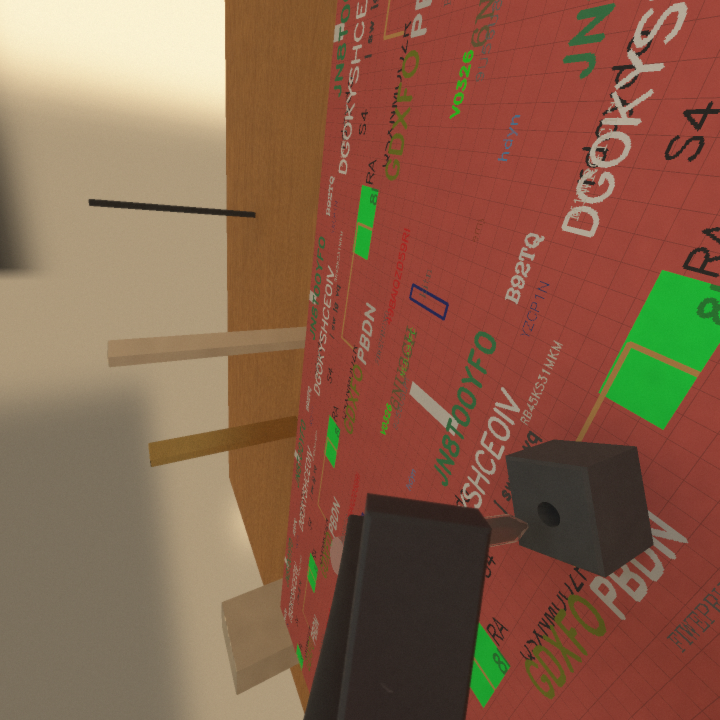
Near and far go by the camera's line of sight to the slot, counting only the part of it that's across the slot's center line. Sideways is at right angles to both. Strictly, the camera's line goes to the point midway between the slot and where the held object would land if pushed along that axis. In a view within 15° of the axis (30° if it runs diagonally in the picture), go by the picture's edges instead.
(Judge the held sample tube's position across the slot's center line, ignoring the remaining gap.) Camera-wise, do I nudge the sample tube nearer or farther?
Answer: farther
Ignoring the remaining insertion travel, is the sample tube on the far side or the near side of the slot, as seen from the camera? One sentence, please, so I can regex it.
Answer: It is on the near side.
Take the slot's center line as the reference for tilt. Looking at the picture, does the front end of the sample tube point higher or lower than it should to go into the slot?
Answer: lower
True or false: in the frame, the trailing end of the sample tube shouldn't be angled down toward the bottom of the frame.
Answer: False
